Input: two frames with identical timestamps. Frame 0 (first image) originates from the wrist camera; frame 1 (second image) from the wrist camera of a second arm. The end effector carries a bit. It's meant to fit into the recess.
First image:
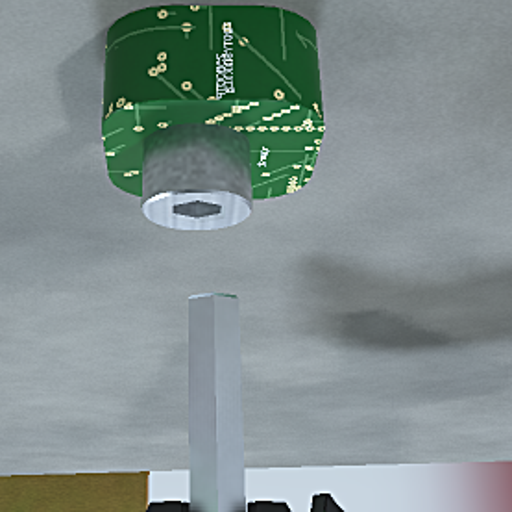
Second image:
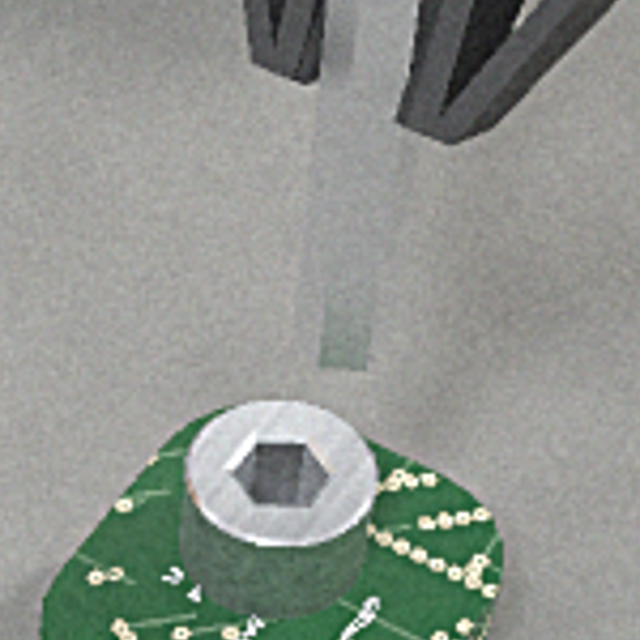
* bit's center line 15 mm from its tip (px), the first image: (215, 418)
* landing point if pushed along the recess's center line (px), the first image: (211, 202)

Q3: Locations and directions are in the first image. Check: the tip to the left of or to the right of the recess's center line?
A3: right

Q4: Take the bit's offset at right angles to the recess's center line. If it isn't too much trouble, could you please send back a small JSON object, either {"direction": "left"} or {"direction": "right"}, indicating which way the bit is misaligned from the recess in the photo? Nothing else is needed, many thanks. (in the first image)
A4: {"direction": "right"}
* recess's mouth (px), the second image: (281, 468)
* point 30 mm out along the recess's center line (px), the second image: (314, 212)

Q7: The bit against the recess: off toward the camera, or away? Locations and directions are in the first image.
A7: toward the camera

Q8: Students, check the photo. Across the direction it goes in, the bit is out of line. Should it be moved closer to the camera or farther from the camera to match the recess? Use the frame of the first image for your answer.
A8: Farther
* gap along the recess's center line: 13.6 mm
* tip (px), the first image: (213, 298)
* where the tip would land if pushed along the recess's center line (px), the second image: (324, 450)
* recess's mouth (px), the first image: (197, 212)
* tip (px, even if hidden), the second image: (340, 341)
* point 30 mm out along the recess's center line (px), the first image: (198, 434)

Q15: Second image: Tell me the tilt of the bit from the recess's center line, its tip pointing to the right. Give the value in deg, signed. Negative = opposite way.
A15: +1
